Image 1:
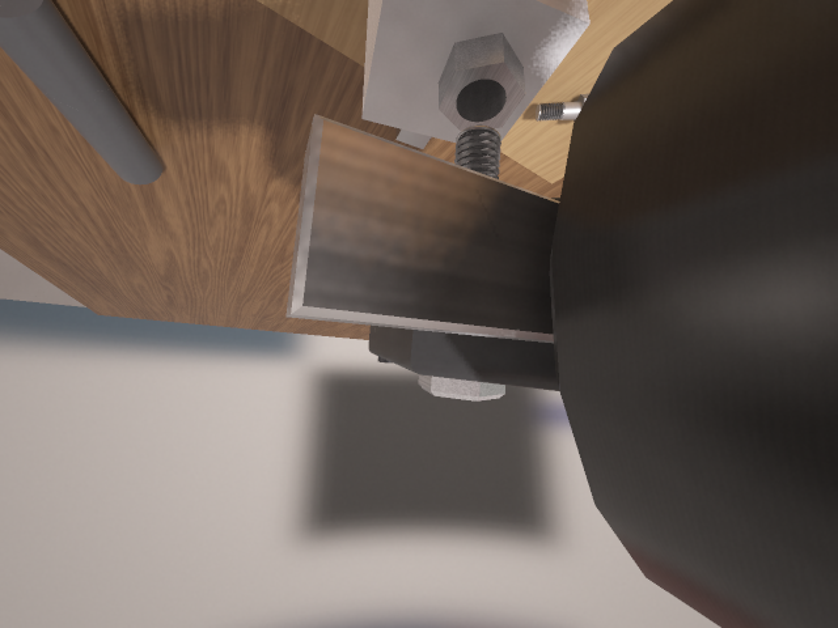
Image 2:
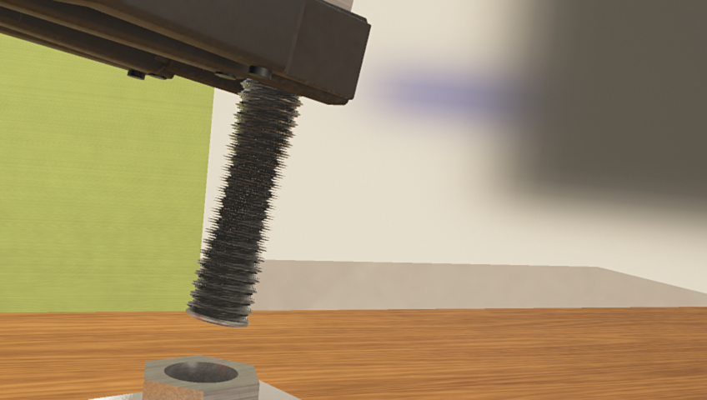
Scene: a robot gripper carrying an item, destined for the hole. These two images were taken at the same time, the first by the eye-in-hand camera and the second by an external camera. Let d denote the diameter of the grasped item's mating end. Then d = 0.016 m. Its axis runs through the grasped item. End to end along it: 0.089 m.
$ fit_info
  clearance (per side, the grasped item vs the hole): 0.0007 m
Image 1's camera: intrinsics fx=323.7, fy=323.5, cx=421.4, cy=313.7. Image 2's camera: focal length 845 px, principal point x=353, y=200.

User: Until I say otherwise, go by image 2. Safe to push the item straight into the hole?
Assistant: Not yet. Tilt the item's tail end 9° to the left and 4° toward the viewer, pivoting on its tip. Move the item 3 mm to the left and 2 mm toward the viewer. Then slide it straight in.
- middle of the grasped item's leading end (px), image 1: x=478, y=138
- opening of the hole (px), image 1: x=480, y=102
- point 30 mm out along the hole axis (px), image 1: x=484, y=177
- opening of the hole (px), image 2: x=201, y=371
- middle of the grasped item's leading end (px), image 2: x=216, y=319
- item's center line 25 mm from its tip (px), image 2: x=241, y=217
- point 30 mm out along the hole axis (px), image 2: x=212, y=246
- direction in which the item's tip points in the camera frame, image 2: [-0.23, 0.97, -0.02]
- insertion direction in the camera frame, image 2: [-0.10, 0.99, 0.07]
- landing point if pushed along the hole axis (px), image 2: x=212, y=369
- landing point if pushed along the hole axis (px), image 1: x=477, y=110
